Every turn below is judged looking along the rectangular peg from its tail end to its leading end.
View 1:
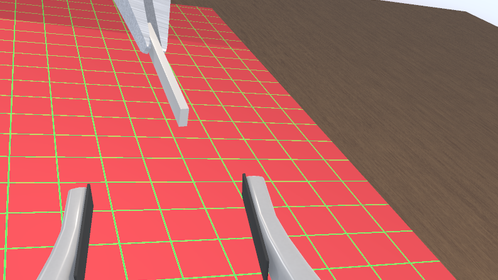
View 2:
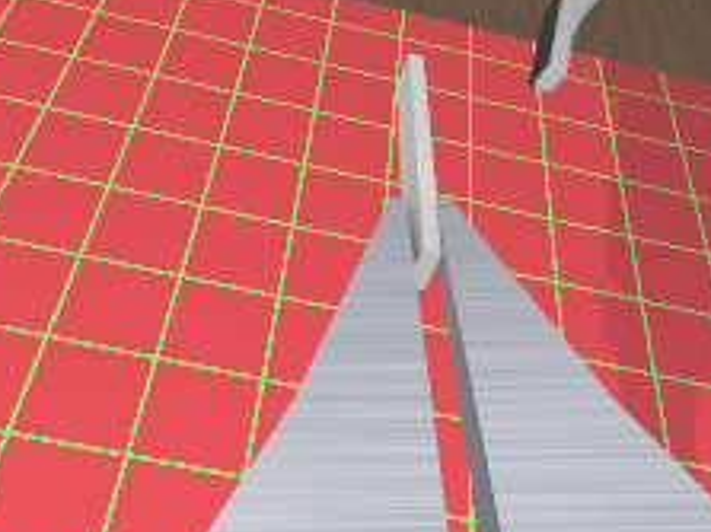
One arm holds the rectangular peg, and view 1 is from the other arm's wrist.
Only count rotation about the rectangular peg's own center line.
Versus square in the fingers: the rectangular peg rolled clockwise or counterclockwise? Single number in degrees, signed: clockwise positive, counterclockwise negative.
20
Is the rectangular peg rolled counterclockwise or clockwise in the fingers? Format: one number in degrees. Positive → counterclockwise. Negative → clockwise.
-20
